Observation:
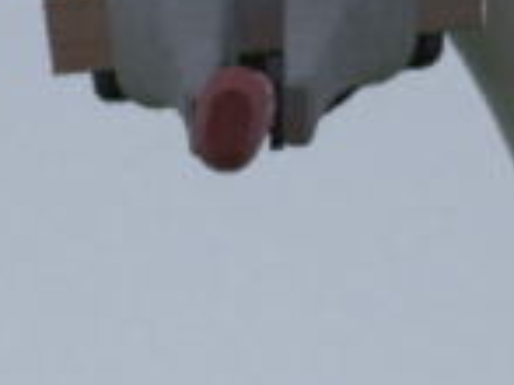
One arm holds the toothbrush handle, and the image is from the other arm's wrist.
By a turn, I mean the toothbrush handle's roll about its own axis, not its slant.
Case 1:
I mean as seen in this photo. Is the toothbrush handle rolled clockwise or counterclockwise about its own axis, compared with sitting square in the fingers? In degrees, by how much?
16.5 degrees clockwise

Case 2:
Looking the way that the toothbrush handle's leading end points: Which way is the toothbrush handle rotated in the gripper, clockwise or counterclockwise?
counterclockwise

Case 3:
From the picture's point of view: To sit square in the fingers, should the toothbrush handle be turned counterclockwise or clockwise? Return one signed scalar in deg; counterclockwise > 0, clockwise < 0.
16.5
